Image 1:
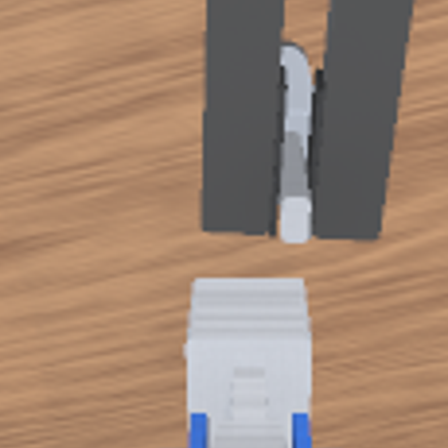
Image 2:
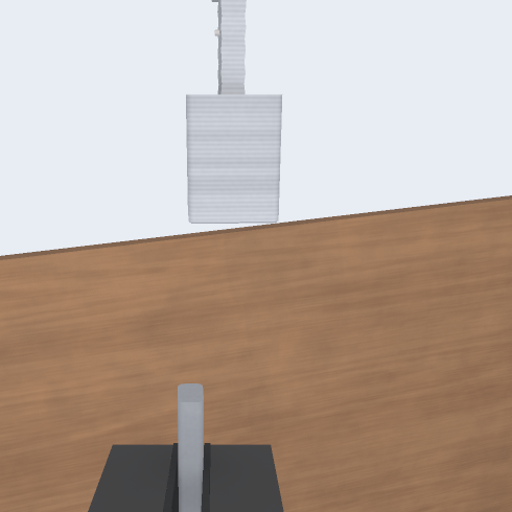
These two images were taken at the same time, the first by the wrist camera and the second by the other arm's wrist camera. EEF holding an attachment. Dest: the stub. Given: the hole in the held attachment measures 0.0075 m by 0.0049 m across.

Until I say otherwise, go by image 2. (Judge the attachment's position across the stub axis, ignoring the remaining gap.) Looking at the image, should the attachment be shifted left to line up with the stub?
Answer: Yes

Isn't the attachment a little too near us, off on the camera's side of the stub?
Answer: No

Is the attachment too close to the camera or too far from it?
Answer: Too far

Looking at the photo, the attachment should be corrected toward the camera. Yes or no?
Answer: Yes
